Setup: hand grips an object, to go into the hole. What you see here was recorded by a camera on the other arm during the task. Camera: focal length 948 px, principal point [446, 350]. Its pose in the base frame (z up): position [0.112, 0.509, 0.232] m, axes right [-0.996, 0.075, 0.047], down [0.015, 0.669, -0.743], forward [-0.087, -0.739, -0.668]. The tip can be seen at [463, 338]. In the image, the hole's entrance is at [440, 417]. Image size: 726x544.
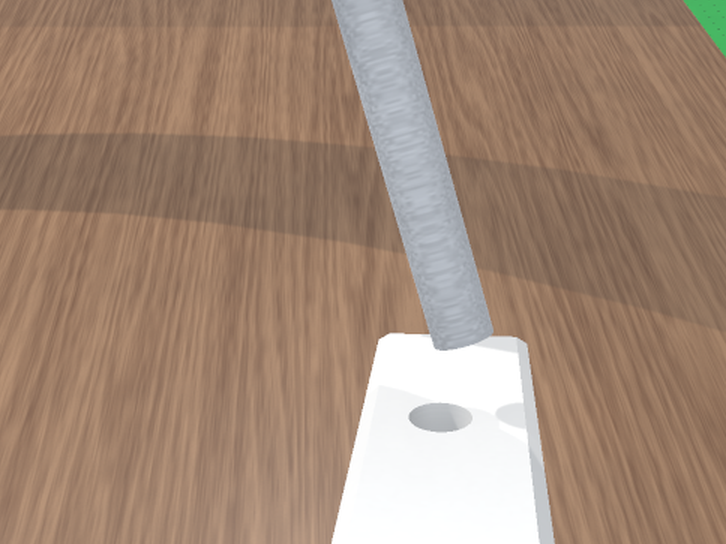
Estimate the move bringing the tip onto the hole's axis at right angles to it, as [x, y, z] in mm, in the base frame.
[1.8, 1.3, 0.5]

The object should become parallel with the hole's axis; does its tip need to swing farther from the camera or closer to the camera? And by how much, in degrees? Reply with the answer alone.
Farther, 7.1 degrees

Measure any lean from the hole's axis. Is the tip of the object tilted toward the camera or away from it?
toward

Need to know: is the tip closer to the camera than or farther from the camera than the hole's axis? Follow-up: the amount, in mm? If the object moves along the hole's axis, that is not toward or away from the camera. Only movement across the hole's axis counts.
Farther, 2 mm

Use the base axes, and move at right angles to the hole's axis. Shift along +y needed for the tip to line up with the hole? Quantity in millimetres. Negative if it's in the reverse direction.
1

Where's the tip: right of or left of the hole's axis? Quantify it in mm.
Right, 2 mm

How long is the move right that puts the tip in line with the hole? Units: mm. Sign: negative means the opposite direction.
-2

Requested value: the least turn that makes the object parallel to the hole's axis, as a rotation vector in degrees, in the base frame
[-9, -15, -5]

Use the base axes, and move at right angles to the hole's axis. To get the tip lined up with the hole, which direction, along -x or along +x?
+x

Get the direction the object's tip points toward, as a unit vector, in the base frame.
[-0.28, 0.44, -0.85]

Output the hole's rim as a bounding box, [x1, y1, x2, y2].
[408, 402, 472, 432]

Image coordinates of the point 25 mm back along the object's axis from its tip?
[371, 15]

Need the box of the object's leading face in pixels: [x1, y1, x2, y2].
[434, 327, 493, 350]

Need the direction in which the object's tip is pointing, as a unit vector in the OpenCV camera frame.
[0.27, 0.93, 0.27]

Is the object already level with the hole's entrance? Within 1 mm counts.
No

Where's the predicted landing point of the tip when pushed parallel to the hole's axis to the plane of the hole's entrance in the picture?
[461, 408]

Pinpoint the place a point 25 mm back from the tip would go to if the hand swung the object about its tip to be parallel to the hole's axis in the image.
[473, 1]

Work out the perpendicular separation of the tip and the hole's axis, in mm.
2 mm
